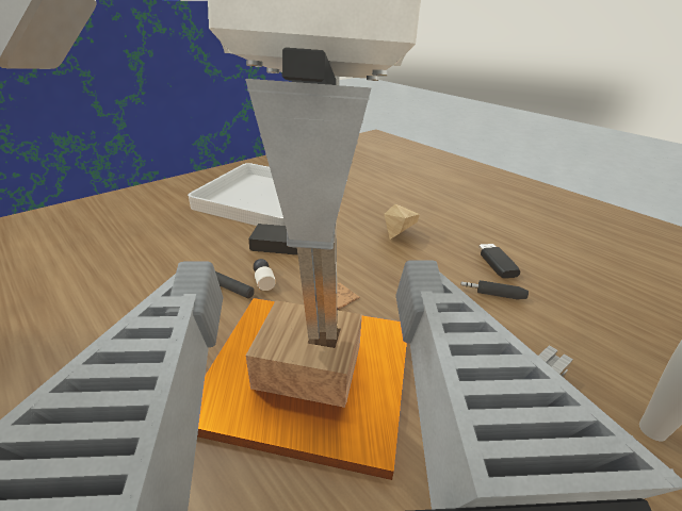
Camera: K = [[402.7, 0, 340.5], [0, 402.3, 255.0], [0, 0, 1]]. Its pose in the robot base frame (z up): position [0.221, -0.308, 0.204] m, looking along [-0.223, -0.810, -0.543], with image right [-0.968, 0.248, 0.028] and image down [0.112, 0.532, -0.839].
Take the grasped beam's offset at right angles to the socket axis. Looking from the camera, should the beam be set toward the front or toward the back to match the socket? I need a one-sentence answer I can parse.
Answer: It should be set toward the back.

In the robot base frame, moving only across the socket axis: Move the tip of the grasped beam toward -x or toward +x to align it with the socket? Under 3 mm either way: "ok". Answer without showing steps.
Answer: ok

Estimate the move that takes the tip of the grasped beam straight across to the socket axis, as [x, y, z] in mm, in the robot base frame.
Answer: [-1.8, -4.8, 0.0]

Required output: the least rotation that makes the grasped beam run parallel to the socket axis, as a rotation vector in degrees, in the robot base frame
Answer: [15, -6, 0]

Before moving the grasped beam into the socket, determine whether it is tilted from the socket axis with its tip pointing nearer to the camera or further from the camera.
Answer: Further

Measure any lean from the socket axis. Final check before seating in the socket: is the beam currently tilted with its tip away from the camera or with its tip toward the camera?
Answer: It is tilted with its tip 16° away from the camera.

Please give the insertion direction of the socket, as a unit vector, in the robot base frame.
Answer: [0.00, 0.00, -1.00]

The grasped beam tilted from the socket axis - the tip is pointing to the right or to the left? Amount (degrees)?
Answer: Right, 2°

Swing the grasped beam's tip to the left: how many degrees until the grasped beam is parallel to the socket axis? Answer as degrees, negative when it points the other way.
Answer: 2

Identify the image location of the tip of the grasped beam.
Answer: (323, 326)

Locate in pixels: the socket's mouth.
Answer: (324, 335)

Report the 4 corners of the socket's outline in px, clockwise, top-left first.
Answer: (314, 324), (340, 328), (335, 348), (307, 343)

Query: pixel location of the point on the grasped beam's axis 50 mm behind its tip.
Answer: (319, 268)

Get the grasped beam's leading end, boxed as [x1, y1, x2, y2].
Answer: [308, 314, 337, 339]

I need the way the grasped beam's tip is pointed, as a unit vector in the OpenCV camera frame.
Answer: [0.00, 0.65, 0.76]

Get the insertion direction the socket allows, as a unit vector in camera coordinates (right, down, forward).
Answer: [-0.03, 0.84, 0.54]

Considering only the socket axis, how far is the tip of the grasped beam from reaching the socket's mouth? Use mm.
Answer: 11.7 mm

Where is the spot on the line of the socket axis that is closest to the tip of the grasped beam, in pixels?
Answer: (324, 320)

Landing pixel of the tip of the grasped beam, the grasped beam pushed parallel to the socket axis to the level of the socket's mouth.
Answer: (323, 342)
